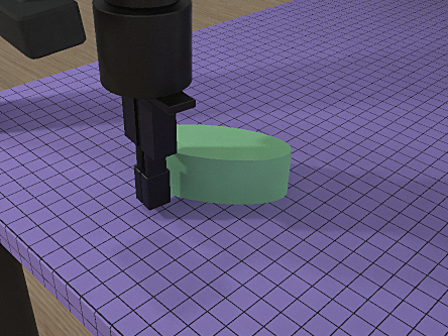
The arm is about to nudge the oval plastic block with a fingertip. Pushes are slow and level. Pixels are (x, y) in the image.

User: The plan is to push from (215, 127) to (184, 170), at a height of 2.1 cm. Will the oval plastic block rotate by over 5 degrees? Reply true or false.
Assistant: true

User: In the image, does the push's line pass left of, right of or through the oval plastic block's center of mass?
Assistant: Left of it

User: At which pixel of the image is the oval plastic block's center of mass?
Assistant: (215, 163)
